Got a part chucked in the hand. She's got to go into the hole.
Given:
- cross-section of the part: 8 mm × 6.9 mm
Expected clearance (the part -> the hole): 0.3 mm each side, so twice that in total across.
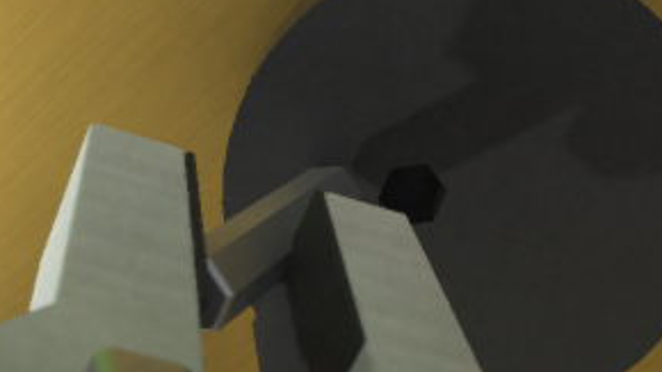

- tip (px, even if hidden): (331, 194)
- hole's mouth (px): (412, 195)
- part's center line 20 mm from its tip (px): (271, 238)
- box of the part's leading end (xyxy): [305, 169, 358, 219]
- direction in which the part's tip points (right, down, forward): [0.47, -0.15, 0.87]
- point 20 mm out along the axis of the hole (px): (417, 258)
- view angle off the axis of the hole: 20°
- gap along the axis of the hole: 5.6 mm
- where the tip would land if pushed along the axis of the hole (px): (333, 179)
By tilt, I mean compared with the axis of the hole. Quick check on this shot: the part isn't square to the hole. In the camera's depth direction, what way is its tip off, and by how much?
Away from the camera, 6°
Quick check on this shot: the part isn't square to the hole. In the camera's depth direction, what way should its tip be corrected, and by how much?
Toward the camera, 6°
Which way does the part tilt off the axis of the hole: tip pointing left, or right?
right
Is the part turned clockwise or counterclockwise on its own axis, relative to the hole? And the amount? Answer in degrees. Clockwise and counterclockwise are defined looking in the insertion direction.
1° clockwise
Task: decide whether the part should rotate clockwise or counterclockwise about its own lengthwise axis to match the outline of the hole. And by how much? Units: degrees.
1° counterclockwise
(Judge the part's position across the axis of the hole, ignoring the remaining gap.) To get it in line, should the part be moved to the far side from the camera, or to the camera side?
To the far side from the camera, 2.0 mm.
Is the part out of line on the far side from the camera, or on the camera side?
On the camera side, 2.0 mm.
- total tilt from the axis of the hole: 17°
